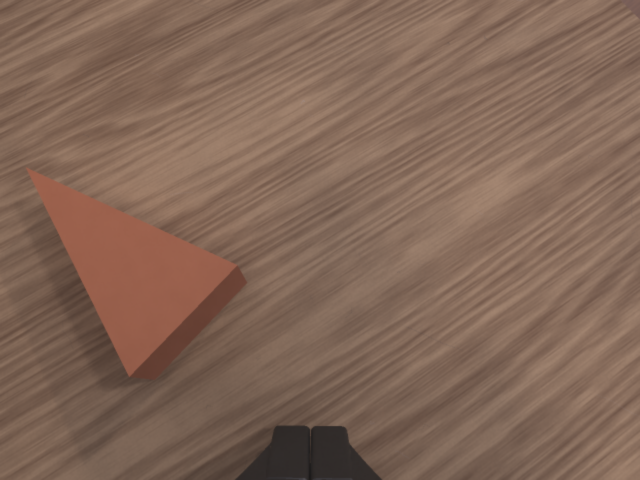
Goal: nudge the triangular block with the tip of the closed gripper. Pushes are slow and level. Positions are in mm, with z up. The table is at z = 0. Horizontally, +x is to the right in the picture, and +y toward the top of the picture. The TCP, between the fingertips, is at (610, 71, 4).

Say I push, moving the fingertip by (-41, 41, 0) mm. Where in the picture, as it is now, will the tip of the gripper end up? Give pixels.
(183, 316)

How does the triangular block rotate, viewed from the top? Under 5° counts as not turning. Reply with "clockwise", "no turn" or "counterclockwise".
no turn
